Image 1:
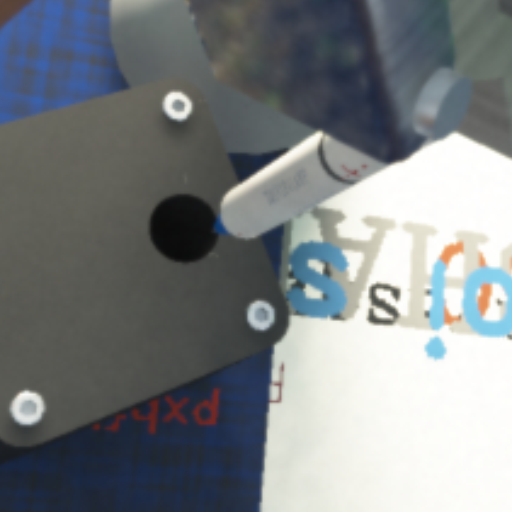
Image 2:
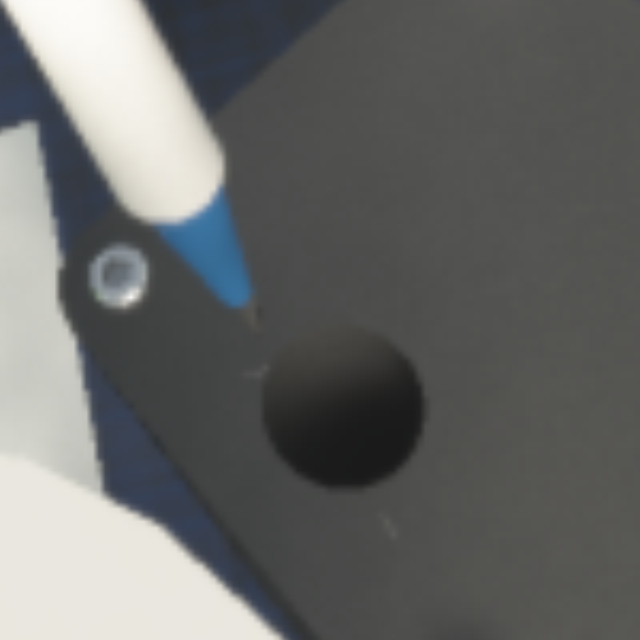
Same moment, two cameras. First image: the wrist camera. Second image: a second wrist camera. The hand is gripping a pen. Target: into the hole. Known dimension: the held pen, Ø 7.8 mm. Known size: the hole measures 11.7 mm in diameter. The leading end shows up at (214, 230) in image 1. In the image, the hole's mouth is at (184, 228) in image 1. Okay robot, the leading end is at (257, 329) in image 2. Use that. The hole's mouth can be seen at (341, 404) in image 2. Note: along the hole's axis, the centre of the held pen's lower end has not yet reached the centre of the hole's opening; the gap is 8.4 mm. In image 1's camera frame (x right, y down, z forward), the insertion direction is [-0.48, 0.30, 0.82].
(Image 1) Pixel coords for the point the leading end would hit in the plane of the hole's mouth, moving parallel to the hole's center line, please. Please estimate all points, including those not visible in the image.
(200, 242)
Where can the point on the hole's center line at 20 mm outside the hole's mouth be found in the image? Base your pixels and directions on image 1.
(218, 198)
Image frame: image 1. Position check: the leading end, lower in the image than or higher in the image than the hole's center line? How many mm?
Lower, 2.1 mm
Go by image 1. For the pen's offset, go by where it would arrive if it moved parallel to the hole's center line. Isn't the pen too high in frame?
No
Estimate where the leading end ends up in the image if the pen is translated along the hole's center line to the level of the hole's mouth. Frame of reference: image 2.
(295, 387)
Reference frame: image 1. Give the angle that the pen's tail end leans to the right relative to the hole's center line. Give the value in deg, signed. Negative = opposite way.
-1.3
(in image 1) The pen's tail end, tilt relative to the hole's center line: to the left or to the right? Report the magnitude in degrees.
Left, 1.3°
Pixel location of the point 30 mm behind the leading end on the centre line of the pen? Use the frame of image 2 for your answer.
(107, 62)
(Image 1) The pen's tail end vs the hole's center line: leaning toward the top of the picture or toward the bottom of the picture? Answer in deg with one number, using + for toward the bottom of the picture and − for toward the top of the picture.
4.6
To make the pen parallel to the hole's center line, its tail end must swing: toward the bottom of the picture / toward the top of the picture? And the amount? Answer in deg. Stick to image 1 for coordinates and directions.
Up, 4.6°
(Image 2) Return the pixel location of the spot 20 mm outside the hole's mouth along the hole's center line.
(248, 260)
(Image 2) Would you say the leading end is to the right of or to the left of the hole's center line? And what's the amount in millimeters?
Left, 2.9 mm
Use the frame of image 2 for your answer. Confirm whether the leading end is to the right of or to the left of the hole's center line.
Left
